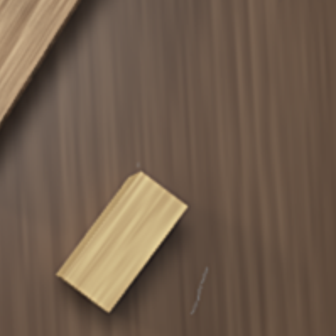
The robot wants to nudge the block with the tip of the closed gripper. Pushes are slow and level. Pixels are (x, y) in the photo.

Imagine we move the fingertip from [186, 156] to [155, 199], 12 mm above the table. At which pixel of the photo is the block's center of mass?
[119, 242]

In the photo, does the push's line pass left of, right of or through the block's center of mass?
Through it

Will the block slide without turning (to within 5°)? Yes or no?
Yes
